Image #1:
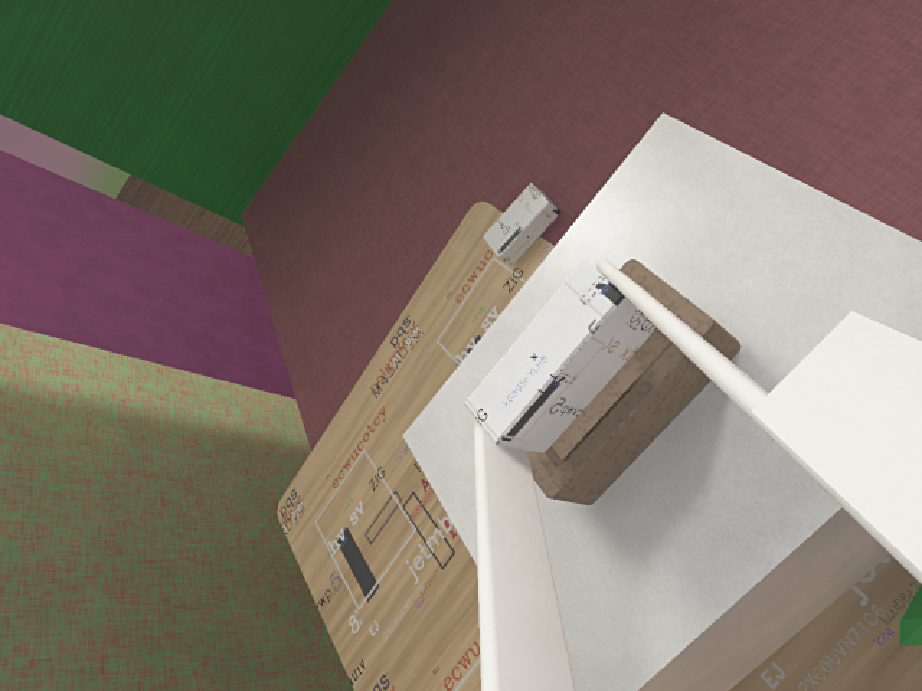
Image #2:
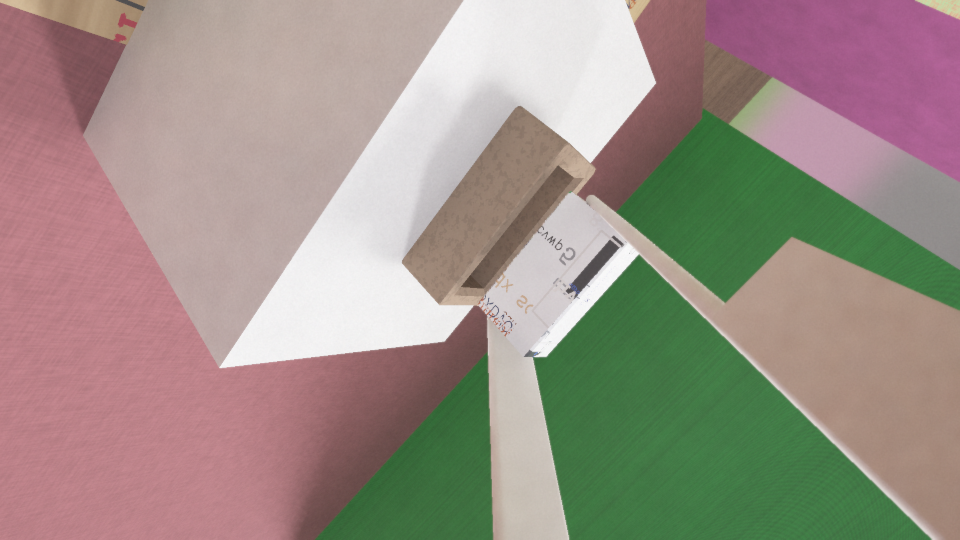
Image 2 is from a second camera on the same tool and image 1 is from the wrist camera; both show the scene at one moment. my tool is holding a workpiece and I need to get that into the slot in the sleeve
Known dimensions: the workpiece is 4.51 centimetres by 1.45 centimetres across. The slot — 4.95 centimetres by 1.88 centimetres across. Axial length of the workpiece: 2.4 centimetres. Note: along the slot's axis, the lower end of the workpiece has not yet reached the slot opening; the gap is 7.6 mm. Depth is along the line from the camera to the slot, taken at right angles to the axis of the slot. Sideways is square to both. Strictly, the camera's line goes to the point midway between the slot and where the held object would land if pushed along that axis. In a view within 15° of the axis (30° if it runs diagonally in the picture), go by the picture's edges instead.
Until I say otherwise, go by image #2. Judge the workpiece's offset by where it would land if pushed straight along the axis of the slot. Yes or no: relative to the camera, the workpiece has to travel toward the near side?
No
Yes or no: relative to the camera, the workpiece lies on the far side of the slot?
No
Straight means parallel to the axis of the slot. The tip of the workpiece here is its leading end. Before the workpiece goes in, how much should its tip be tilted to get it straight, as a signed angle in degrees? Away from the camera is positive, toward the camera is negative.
-6°
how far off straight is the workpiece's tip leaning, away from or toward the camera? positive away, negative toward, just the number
+6°
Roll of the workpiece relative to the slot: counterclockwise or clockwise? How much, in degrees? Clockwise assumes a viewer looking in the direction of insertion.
0 degrees
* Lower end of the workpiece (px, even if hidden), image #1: (584, 371)
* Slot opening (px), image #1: (590, 376)
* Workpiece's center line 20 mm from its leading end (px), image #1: (546, 356)
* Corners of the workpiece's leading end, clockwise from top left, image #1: (623, 292), (659, 322), (545, 449), (517, 415)
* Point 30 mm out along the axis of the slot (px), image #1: (527, 346)
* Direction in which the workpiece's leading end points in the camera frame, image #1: [0.60, 0.21, 0.77]
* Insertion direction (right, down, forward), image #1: [0.65, 0.28, 0.70]
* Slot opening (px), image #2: (520, 235)
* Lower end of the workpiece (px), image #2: (531, 252)
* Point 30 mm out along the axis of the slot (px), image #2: (588, 298)
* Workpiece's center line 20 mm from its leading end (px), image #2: (575, 294)
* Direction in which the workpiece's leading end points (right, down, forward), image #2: [-0.59, -0.64, 0.49]
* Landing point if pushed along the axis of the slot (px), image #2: (515, 237)
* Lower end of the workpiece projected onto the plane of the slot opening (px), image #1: (598, 378)
